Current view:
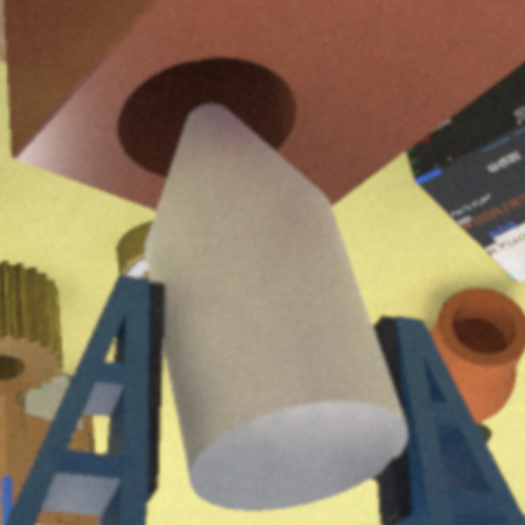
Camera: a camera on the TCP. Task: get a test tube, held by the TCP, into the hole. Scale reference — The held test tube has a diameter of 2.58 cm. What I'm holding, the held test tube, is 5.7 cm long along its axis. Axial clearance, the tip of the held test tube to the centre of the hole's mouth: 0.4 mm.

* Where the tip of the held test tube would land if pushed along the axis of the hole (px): (208, 118)
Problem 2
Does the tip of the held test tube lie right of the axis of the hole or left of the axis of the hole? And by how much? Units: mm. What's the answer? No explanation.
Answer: 0.2 mm right
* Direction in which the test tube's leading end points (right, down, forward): [-0.19, -0.82, 0.54]
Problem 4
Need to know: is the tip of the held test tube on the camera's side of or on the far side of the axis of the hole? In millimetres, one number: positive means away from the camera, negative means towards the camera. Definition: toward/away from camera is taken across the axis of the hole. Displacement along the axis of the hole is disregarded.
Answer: -1.1
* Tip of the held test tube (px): (208, 120)
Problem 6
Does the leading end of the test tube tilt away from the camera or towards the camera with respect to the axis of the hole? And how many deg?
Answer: 5 degrees away
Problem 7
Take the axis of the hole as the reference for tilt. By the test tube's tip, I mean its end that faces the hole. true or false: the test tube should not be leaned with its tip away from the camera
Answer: true
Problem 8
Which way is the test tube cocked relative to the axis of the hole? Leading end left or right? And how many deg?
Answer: 4 degrees left
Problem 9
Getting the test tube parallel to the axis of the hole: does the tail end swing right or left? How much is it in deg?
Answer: 4 degrees left
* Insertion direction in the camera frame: [-0.14, -0.87, 0.47]
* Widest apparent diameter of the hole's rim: 181 px
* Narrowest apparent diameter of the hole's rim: 121 px
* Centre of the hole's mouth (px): (207, 123)
